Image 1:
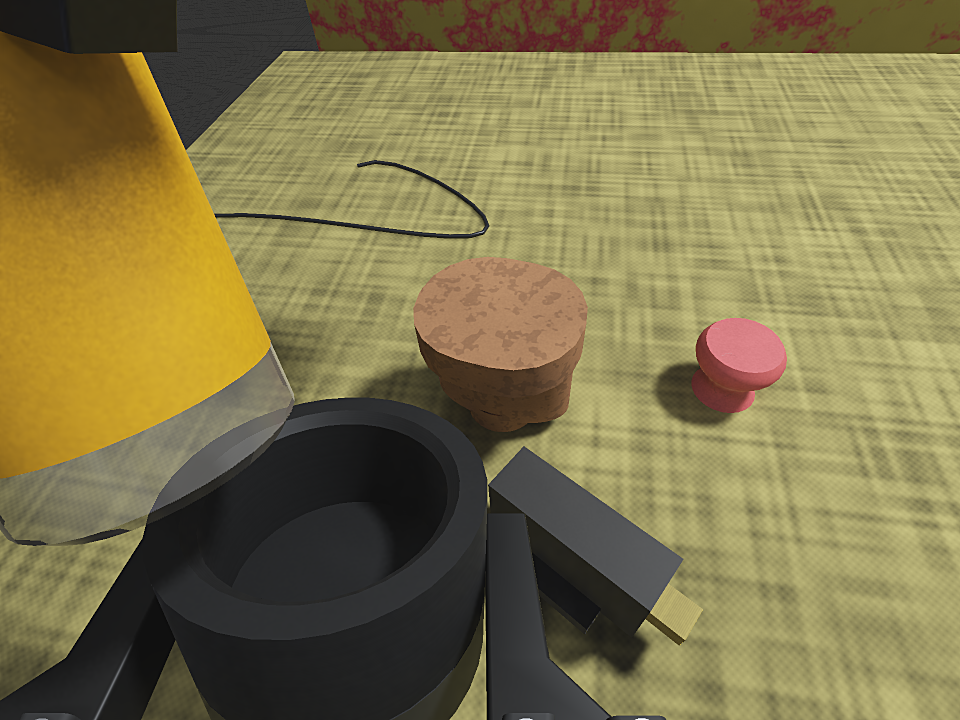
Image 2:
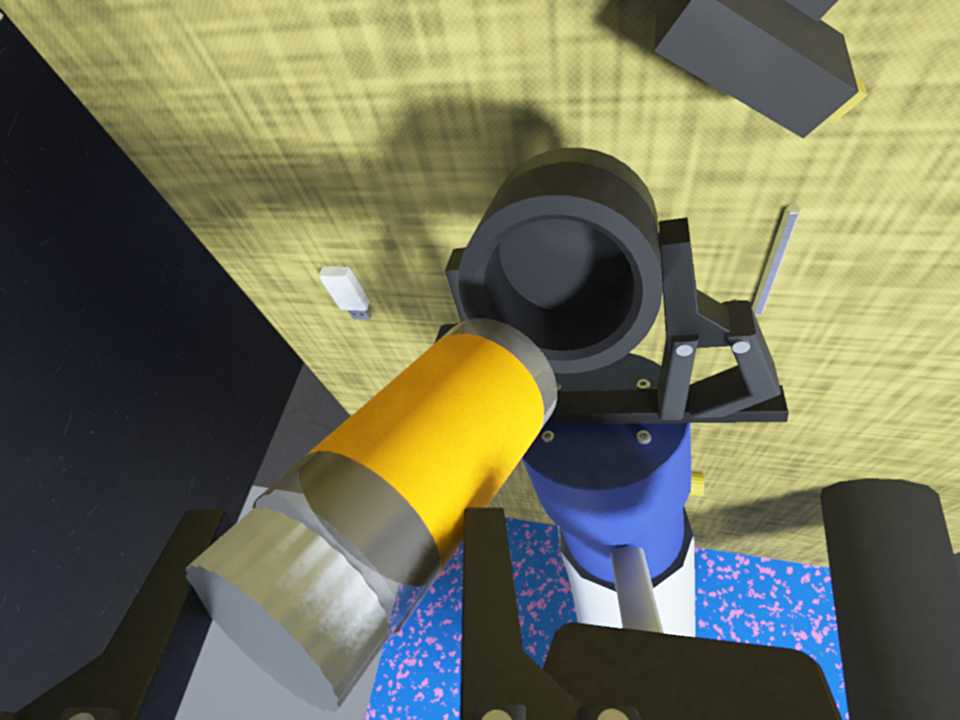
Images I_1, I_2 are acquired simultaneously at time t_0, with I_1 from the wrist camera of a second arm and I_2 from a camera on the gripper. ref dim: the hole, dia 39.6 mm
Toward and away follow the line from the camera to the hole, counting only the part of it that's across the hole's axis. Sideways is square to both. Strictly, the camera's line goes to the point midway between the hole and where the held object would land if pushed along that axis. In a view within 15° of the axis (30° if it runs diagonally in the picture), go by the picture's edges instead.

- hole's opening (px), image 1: (327, 486)
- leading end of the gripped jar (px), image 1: (171, 460)
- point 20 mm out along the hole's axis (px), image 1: (309, 383)
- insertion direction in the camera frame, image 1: [-0.02, 0.87, 0.49]
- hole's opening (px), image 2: (555, 294)
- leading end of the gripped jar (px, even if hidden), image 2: (500, 372)
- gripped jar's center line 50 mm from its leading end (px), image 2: (378, 507)
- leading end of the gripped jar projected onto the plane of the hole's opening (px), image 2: (511, 337)
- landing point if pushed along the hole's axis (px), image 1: (201, 546)

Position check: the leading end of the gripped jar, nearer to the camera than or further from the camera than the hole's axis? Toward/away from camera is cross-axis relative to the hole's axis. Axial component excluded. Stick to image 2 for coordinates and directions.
further

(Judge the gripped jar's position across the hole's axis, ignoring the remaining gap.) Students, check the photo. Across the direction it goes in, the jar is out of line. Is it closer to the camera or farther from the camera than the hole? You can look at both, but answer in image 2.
Farther

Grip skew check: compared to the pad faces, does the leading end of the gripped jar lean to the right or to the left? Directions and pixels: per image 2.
right
